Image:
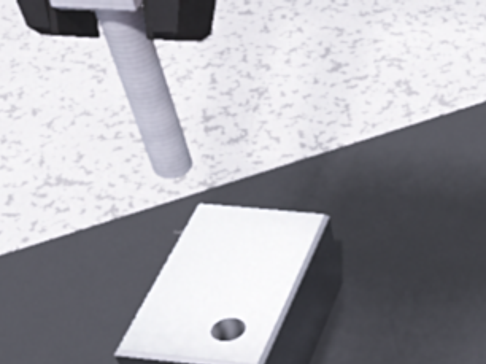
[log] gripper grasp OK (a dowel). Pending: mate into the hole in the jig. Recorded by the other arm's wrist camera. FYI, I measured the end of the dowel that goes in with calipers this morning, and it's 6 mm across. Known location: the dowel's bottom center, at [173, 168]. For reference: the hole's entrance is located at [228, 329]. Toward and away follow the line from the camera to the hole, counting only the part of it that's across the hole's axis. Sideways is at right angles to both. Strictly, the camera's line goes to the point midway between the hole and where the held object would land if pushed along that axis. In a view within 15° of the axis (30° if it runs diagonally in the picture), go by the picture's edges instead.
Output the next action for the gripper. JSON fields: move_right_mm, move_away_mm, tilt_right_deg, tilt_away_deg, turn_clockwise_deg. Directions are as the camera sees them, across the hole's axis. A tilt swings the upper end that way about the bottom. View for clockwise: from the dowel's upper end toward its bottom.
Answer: {"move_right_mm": 0.1, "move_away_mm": 0.1, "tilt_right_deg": 0, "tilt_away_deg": 0, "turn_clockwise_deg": 0}
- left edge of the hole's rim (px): [210, 334]
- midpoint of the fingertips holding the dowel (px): [122, 39]
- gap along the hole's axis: 31 mm
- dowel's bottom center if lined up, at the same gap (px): [174, 168]
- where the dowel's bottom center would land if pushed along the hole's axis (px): [228, 329]
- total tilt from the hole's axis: 0 degrees
